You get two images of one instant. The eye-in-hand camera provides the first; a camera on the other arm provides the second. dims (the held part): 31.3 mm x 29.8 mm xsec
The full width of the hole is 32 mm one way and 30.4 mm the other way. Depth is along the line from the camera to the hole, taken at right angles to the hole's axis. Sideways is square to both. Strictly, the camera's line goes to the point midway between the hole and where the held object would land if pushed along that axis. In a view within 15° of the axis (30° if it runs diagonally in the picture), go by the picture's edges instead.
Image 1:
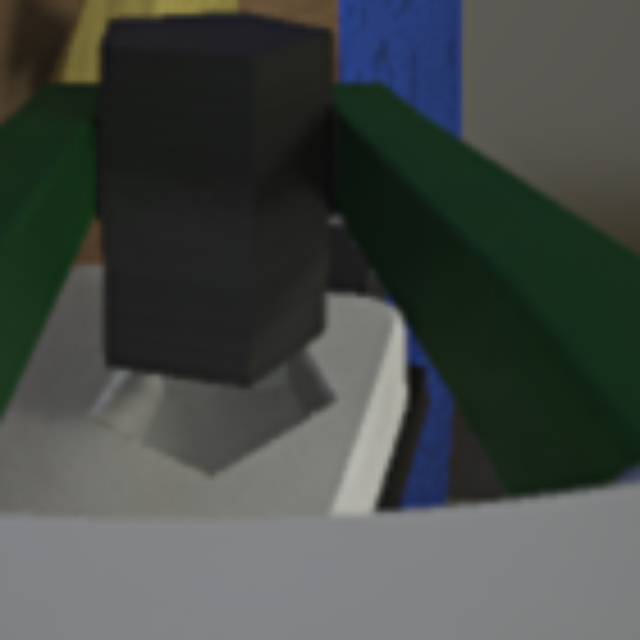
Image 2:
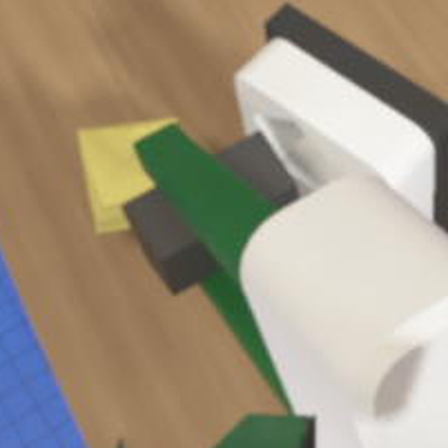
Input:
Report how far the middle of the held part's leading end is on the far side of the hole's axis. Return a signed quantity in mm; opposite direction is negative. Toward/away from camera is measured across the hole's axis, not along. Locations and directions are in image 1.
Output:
1.4
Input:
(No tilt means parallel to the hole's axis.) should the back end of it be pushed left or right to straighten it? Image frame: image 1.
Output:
left
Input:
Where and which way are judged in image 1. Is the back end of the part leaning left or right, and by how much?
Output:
Right, 9°
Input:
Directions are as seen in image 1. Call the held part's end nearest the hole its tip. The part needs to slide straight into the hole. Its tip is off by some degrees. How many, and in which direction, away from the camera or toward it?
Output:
14 degrees, toward the camera.
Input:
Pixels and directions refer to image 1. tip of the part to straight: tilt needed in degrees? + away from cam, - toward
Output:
+14°
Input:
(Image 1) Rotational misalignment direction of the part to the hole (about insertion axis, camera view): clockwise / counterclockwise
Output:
counterclockwise
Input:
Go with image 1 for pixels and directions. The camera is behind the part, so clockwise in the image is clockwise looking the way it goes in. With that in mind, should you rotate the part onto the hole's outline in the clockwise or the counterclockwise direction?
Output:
Rotate it in the clockwise direction.
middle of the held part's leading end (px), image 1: [206, 335]
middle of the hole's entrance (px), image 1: [213, 384]
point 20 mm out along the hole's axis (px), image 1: [194, 278]
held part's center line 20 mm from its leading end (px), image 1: [206, 202]
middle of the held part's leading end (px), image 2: [276, 173]
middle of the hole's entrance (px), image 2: [298, 155]
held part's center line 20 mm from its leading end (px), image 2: [216, 206]
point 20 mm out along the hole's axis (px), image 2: [252, 202]
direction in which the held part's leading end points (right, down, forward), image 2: [0.83, -0.46, 0.32]
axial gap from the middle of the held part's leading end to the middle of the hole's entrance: 8.4 mm
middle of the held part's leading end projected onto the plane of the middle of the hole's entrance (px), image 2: [295, 154]
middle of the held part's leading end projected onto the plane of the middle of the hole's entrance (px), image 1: [213, 377]
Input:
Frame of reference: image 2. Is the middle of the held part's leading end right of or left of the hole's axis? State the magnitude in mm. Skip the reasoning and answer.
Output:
1.0 mm left
